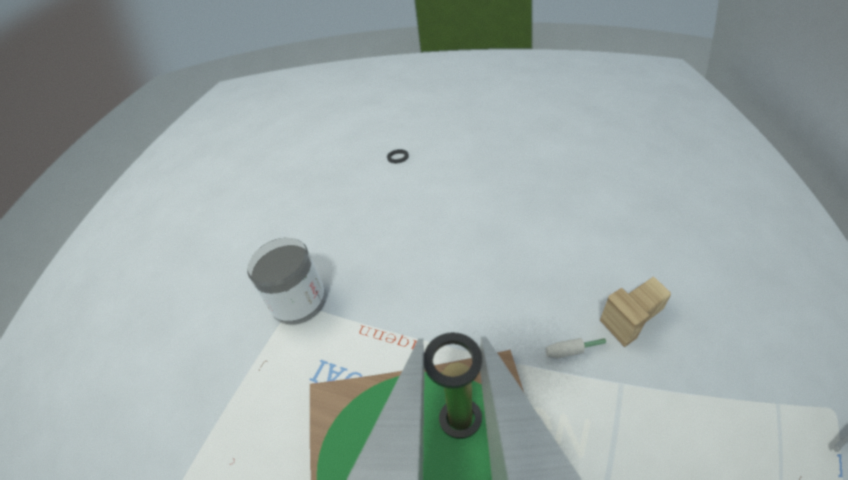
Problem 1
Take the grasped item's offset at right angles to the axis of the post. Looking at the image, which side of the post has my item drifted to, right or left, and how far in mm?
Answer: Left, 1.2 mm

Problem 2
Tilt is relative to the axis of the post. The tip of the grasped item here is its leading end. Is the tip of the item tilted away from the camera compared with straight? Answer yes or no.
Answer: yes

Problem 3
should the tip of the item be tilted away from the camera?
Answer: no

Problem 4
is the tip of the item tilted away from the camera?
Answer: yes

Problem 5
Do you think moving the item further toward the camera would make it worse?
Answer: Yes
